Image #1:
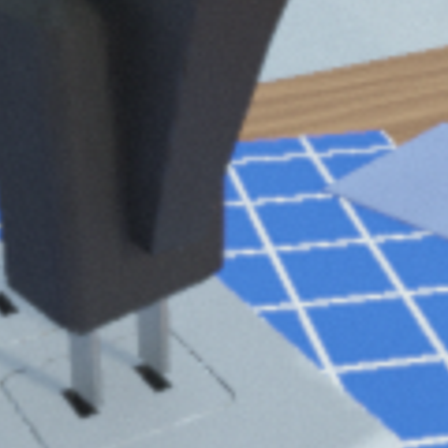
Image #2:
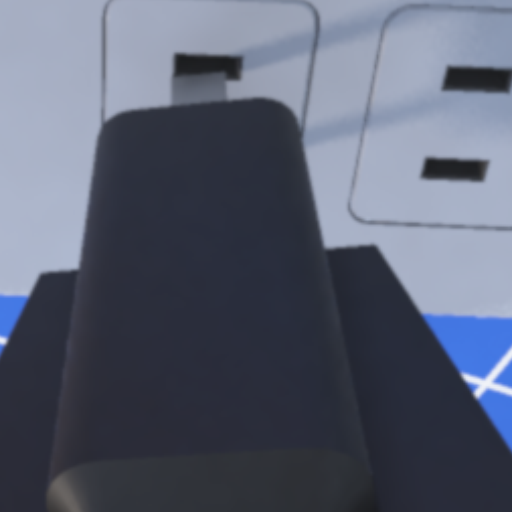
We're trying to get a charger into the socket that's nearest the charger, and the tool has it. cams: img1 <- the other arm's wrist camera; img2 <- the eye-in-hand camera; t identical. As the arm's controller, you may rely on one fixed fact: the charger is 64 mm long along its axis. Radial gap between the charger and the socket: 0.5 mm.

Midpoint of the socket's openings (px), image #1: x=116, y=389
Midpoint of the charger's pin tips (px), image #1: x=121, y=381
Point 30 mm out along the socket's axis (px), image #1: x=107, y=219
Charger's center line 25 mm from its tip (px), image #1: x=114, y=242
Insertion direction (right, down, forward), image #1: [0.01, 0.84, 0.55]
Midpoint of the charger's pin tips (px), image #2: x=203, y=125
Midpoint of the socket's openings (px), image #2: x=203, y=113
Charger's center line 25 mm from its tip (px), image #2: x=208, y=254
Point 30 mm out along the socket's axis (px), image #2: x=211, y=272
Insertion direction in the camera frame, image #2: [0.02, -0.56, 0.83]
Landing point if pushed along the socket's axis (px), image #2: x=203, y=120
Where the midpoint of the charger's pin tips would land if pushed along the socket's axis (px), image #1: x=121, y=387
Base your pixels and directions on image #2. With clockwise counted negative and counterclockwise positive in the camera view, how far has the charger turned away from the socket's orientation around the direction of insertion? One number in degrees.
+9°
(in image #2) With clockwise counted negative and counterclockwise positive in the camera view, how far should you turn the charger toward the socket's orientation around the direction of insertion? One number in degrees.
-9°
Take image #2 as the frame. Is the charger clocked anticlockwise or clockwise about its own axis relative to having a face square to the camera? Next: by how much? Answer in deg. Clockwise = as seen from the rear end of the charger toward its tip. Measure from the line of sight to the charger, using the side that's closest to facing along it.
Anticlockwise, 3°
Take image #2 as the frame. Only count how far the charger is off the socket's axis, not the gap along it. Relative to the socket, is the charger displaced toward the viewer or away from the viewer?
Away from the viewer
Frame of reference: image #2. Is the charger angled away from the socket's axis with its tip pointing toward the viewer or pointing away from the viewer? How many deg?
0°
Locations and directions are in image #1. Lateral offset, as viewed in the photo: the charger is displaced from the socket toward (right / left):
Right
